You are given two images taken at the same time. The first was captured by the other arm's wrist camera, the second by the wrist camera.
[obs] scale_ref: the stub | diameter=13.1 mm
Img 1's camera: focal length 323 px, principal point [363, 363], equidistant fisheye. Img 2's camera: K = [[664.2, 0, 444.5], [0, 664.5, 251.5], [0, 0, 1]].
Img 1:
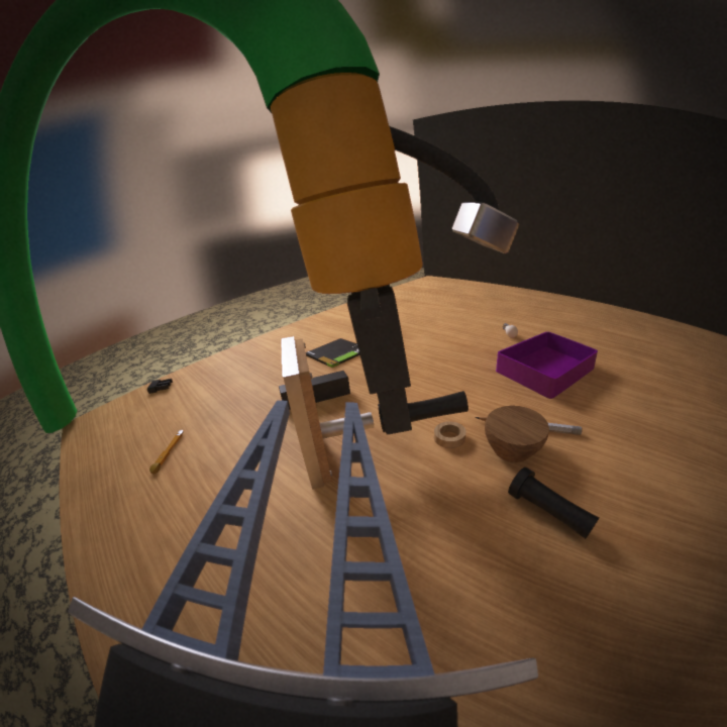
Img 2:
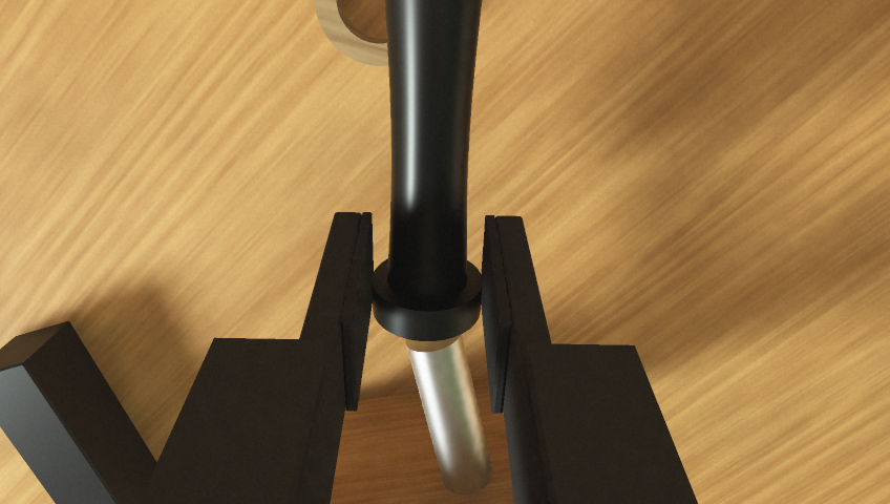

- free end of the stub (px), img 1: [371, 420]
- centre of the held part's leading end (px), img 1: [380, 418]
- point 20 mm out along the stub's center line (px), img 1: [395, 414]
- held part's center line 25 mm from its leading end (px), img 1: [410, 412]
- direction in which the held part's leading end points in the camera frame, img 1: [-0.98, 0.19, 0.09]
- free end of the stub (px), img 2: [433, 336]
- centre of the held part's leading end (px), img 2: [426, 308]
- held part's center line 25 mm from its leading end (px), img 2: [428, 210]
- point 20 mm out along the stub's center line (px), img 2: [414, 259]
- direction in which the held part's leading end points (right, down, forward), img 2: [-0.03, 0.86, 0.52]
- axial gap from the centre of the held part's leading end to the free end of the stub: 7.5 mm
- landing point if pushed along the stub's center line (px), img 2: [433, 336]
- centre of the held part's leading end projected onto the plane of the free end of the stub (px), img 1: [371, 420]
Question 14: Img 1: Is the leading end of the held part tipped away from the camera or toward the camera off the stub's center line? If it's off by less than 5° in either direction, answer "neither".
away
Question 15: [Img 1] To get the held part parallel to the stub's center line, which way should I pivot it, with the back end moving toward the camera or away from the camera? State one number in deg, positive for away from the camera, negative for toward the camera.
15.2
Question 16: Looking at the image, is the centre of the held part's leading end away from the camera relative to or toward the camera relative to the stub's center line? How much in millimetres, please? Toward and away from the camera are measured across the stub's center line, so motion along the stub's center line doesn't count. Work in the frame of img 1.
0.0 mm
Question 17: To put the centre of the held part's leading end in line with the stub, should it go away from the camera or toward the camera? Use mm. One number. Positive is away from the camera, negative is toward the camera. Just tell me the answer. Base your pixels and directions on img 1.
0.0
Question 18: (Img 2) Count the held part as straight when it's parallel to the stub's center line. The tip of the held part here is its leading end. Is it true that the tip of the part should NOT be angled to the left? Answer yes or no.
yes
